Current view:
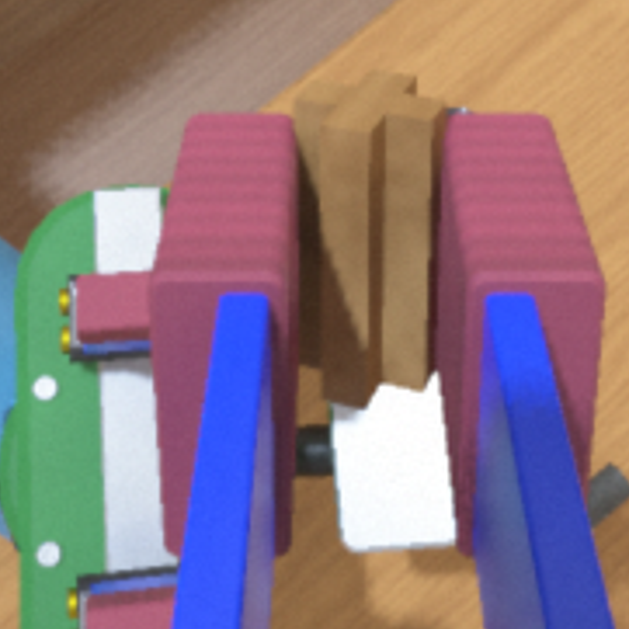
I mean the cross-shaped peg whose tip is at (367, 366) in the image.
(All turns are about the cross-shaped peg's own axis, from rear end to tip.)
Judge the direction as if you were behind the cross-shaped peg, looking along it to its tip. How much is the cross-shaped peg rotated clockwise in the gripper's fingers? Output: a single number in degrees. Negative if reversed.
21.1
